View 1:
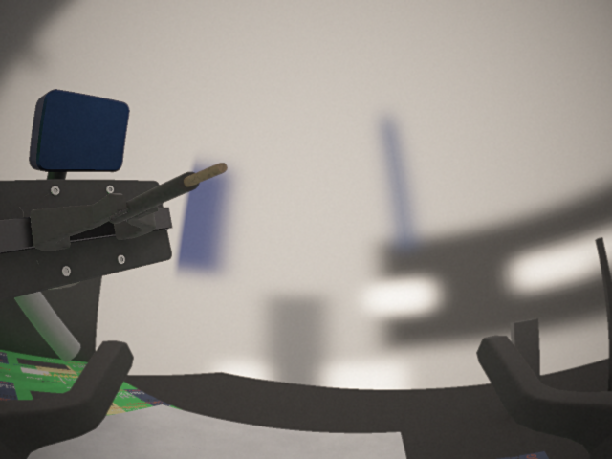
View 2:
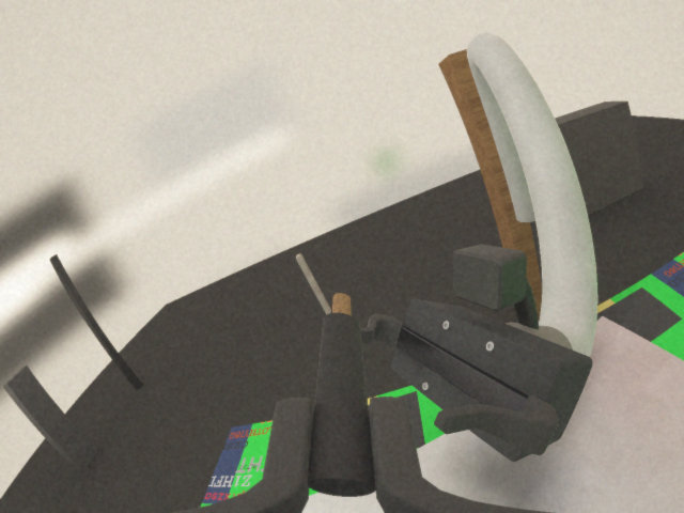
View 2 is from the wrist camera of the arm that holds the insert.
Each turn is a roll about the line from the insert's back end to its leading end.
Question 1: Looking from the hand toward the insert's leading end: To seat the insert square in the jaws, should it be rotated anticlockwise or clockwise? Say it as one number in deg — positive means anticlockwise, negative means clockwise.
17.4
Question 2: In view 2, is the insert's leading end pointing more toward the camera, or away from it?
away
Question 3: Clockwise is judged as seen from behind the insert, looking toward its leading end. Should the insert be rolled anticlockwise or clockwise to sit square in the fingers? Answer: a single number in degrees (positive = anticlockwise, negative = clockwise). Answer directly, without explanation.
17.4
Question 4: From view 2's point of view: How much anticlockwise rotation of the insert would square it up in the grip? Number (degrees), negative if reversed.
17.4
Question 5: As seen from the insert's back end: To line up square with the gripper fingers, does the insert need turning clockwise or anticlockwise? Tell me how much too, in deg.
anticlockwise, 17.4°
